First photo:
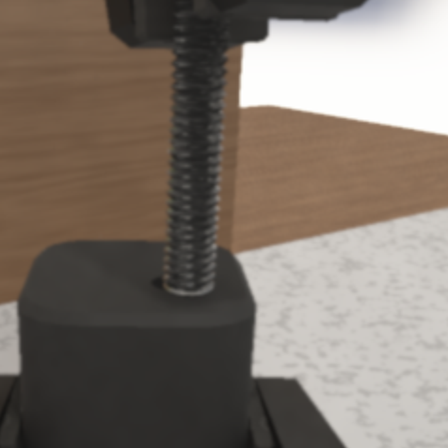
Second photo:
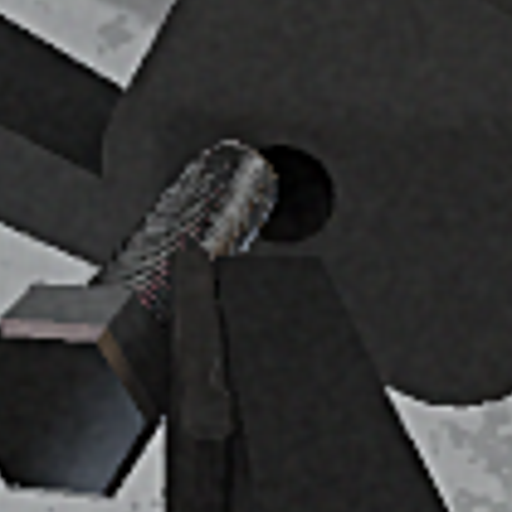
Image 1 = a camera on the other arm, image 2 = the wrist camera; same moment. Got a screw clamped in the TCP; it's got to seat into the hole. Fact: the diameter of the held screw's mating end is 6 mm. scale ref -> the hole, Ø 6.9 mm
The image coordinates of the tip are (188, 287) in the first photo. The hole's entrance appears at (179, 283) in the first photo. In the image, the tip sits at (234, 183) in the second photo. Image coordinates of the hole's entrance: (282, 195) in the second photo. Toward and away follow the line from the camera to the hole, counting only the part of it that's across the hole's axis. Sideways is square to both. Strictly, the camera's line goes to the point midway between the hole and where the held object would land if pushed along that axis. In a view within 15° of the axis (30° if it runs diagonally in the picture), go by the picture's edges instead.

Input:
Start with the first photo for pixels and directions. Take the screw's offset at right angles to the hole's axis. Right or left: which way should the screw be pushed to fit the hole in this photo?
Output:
It should be pushed to the left.
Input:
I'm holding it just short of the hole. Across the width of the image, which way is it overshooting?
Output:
To the right.
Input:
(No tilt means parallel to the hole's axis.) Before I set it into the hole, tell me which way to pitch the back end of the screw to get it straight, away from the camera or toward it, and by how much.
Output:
Away from the camera by 5°
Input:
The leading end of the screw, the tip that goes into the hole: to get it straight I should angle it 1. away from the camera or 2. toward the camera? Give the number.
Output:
2
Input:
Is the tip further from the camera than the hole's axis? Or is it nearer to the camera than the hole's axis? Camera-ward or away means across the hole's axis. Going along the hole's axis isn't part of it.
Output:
nearer
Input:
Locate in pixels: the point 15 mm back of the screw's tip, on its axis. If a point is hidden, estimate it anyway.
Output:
(194, 157)
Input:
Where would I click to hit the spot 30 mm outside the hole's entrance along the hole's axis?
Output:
(189, 6)
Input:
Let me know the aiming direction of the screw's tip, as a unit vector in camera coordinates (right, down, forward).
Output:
[-0.03, 0.87, 0.50]
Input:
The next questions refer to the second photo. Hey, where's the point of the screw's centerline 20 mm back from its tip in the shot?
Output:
(154, 285)
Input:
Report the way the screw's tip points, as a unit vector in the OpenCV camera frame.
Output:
[0.27, -0.33, 0.90]
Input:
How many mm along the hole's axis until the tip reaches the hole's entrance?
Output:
0 mm
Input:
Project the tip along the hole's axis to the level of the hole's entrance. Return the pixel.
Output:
(234, 181)
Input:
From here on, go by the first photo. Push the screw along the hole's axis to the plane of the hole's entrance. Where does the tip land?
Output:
(188, 291)
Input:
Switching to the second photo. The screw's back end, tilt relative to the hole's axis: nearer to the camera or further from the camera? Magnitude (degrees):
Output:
0°
